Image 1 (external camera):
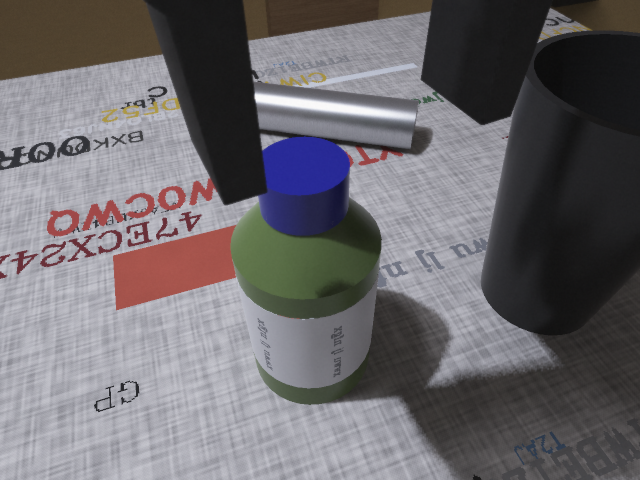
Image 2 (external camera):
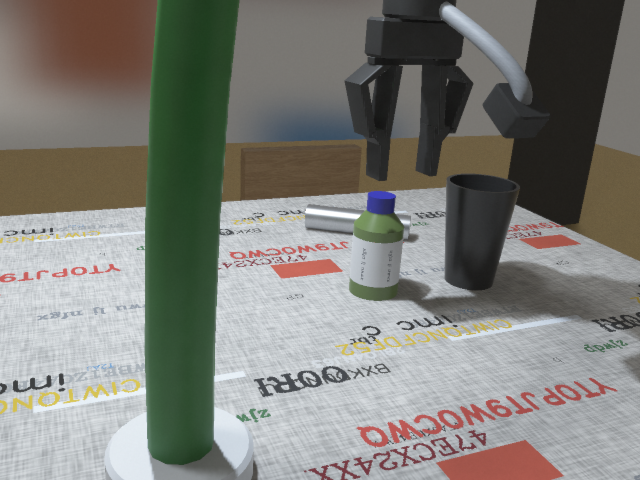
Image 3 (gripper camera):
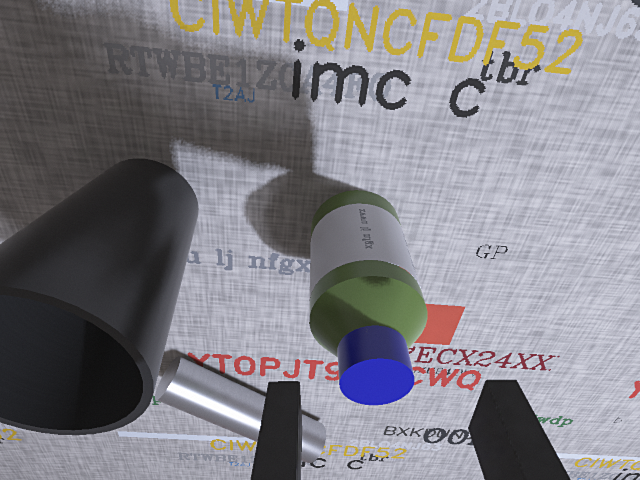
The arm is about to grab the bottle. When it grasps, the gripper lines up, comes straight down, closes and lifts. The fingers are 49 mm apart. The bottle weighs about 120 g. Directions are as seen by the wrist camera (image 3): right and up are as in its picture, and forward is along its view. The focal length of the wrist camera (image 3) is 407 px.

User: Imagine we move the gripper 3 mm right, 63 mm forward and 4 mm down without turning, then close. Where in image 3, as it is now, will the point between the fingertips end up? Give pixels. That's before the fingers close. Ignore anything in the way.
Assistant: [371, 356]

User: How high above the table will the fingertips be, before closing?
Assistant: 81 mm

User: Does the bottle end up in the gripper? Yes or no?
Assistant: Yes

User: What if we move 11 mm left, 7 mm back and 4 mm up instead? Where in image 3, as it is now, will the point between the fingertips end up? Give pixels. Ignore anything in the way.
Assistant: [353, 400]

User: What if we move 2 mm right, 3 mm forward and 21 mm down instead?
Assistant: [393, 475]
